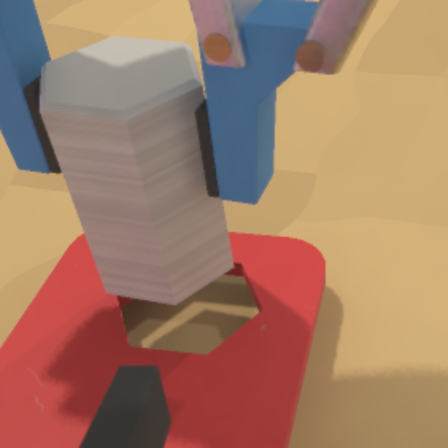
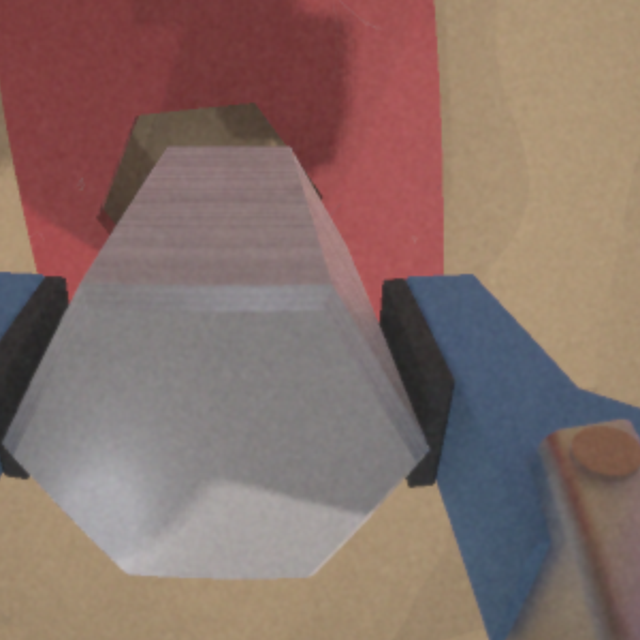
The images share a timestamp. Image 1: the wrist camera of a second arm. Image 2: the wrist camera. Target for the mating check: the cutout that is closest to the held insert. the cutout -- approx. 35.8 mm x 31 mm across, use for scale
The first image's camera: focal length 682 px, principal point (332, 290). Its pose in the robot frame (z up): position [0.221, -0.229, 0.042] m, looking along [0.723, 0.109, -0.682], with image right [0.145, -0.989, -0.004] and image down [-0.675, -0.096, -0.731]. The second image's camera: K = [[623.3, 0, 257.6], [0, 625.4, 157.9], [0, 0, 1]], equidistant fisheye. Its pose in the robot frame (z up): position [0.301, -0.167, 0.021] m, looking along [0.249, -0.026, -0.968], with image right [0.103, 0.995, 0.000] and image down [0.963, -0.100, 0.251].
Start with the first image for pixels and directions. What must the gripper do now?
Turn the held insert 6° anticlockwise, as seen from its rear end. Move the held insert 0.25 cm to the right and 0.33 cm nearer to the camera. Then slide it straight in.
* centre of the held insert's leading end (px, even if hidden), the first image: (168, 260)
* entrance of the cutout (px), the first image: (188, 301)
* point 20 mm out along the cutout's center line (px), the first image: (175, 235)
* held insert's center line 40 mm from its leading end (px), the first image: (126, 101)
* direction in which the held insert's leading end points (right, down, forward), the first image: [0.02, 0.71, 0.71]
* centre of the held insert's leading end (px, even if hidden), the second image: (230, 244)
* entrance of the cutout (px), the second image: (207, 208)
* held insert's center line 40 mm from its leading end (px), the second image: (214, 417)
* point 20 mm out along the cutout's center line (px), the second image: (195, 261)
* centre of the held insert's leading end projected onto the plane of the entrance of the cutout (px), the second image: (232, 217)
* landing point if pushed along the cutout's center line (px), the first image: (176, 294)
